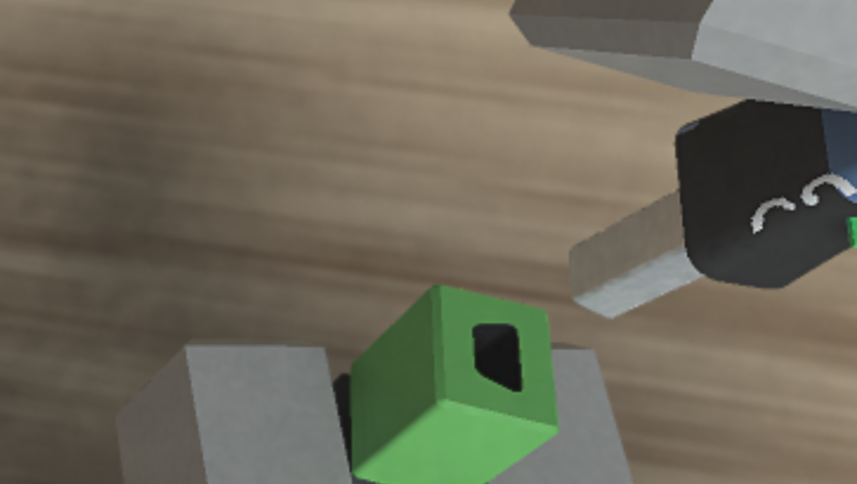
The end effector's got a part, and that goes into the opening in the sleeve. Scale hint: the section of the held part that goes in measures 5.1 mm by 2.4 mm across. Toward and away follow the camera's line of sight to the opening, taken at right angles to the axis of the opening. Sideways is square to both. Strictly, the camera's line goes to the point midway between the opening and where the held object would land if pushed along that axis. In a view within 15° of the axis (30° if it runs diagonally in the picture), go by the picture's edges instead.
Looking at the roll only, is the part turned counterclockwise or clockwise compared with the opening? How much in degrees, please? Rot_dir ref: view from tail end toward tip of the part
8° counterclockwise
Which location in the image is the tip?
(588, 277)
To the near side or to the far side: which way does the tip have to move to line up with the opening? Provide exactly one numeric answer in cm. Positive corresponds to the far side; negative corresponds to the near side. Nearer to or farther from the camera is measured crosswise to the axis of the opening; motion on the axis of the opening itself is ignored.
0.16
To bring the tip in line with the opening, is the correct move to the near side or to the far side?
far side
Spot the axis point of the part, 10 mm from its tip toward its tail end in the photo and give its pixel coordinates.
(746, 198)
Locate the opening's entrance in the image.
(497, 353)
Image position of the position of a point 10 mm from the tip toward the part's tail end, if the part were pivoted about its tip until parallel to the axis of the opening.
(728, 163)
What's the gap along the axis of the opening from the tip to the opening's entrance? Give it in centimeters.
0.96 cm
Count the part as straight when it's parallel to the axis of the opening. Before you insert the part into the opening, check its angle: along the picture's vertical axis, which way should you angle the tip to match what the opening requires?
Down
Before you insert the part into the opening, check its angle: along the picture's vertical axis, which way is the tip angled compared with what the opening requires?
Up
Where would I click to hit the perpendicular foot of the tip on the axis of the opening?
(603, 265)
